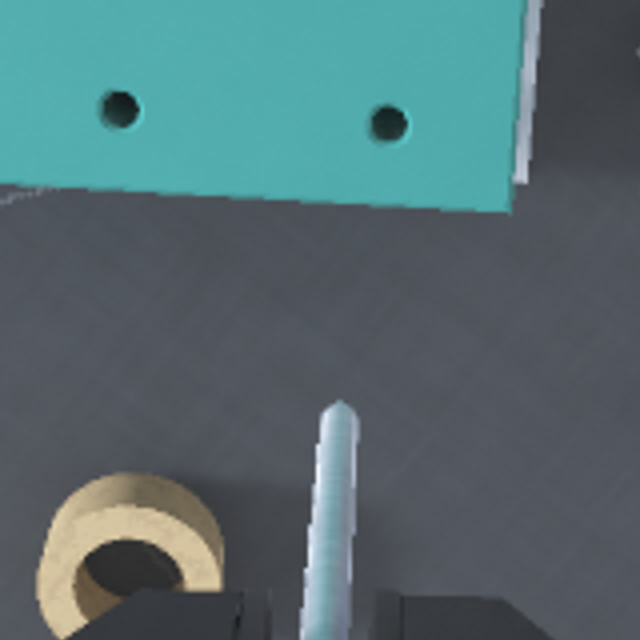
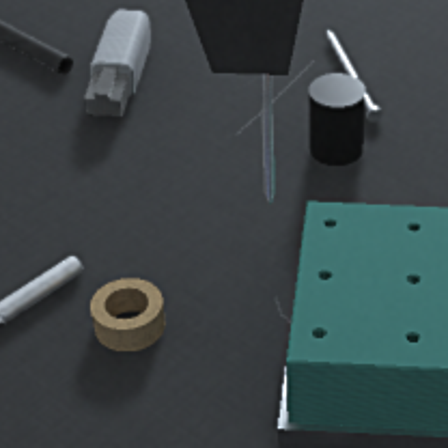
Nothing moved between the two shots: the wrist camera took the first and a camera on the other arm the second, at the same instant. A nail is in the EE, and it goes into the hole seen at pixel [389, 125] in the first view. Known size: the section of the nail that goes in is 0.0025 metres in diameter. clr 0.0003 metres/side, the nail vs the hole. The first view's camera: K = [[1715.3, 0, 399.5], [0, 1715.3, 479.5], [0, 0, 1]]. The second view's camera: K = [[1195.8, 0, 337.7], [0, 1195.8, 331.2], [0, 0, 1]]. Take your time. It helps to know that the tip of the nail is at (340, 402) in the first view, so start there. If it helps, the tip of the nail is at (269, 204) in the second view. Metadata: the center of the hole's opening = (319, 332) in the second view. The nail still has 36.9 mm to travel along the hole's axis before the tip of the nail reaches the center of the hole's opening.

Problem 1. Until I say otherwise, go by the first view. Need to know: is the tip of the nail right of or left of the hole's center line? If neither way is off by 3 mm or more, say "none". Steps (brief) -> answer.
Tip at (340, 402), hole at (389, 125)
Gap along the axis ≈ 36.9 mm
Pushed straight in, it lands at (369, 254)
Its miss has a component of 19.9 px left
Scale that way ≈ 11.46 px/mm
Offset = 19.9 / 11.46 = 1.7 mm
Final answer: none

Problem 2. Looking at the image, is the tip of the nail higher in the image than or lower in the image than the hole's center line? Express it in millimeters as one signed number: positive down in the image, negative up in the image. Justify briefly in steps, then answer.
Tip at (340, 402), hole at (389, 125)
Gap along the axis ≈ 36.9 mm
Pushed straight in, it lands at (369, 254)
Its miss has a component of 129.0 px down in the image
Scale that way ≈ 11.3 px/mm
Offset = 129.0 / 11.3 = 11.4 mm
Final answer: 11.4

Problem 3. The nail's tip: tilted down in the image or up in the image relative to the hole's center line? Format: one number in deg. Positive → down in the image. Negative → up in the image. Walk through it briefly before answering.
Tip at (340, 402)
30 mm back along its center line: (326, 605)
If it were straight, that would be at (301, 604)
The difference has a component of 0.7 px down in the image
At about 16.88 px/mm, that's 0.7 / 16.88 = 0.0 mm
Its back end leans asin(0.0 / 30) = 0° that way
Final answer: 0

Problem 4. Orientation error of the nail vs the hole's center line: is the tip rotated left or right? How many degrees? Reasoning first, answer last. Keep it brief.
Tip at (340, 402)
30 mm back along its center line: (326, 605)
If it were straight, that would be at (301, 604)
The difference has a component of 25.4 px right
At about 18.94 px/mm, that's 25.4 / 18.94 = 1.3 mm
Its back end leans asin(1.3 / 30) = 2° that way, so its tip points left
Final answer: 2 deg left
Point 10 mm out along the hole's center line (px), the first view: (383, 151)
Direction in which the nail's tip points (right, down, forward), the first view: [-0.01, -0.40, 0.92]
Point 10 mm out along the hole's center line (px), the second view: (319, 301)
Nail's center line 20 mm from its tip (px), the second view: (267, 130)
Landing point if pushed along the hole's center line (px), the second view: (273, 327)
